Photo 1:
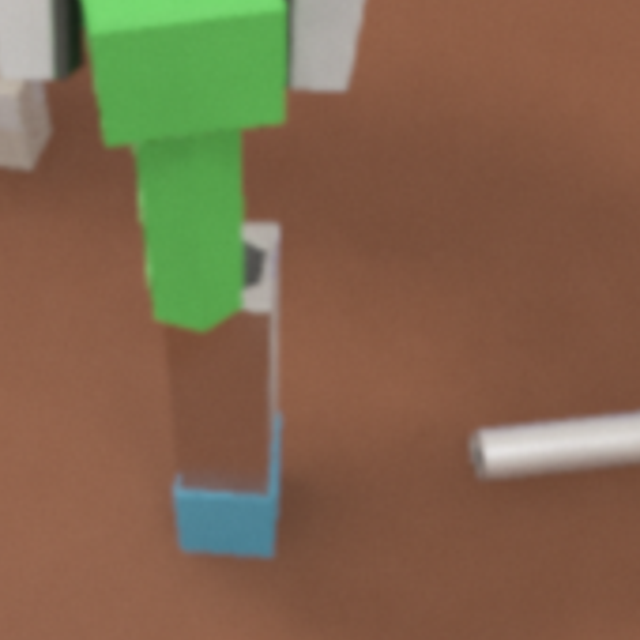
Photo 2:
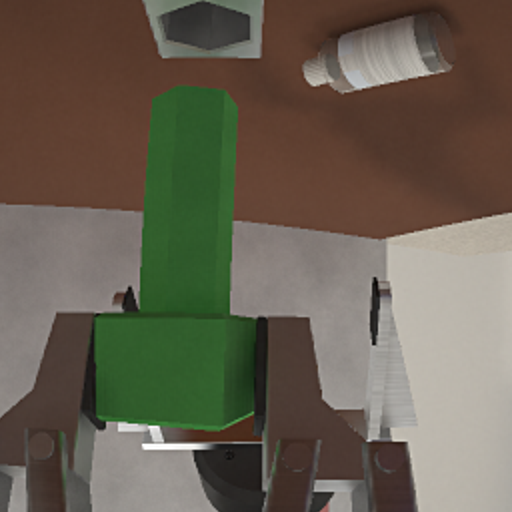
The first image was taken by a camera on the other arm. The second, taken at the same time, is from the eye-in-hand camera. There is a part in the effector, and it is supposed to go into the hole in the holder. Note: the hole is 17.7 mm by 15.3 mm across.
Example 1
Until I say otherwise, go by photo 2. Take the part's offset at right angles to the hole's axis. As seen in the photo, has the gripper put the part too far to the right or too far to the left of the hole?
It has put it too far to the left.
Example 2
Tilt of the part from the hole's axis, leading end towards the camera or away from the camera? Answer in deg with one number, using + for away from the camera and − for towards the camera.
0
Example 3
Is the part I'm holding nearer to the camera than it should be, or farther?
It's farther than it should be.
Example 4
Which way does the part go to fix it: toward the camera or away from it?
Toward the camera, 16.0 mm.
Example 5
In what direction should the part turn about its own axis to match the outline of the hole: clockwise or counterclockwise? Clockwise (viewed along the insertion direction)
Clockwise
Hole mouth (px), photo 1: (221, 262)
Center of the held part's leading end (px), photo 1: (195, 294)
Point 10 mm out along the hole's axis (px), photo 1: (220, 221)
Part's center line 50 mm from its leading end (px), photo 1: (179, 40)
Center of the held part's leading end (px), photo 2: (195, 102)
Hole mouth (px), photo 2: (206, 29)
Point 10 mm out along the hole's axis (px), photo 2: (202, 77)
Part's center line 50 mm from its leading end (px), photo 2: (183, 355)
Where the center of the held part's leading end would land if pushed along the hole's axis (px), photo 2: (198, 69)
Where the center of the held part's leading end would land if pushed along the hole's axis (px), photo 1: (197, 324)
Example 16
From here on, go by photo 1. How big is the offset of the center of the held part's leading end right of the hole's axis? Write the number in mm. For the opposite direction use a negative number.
-4.9
